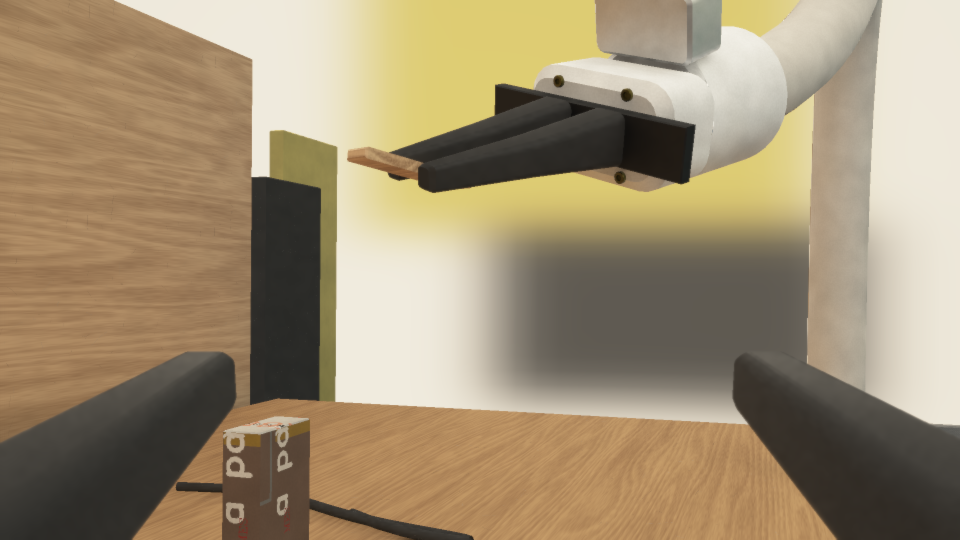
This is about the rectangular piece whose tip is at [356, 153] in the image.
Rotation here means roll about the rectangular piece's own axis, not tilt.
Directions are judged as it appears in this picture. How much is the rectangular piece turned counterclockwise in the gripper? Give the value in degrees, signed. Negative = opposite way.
+17
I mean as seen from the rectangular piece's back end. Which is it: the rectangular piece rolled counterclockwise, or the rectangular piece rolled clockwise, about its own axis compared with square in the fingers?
Clockwise
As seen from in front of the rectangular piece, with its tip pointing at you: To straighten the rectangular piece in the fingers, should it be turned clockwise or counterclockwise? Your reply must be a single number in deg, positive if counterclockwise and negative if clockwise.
-17
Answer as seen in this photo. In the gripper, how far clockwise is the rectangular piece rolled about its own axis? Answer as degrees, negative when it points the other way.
-17
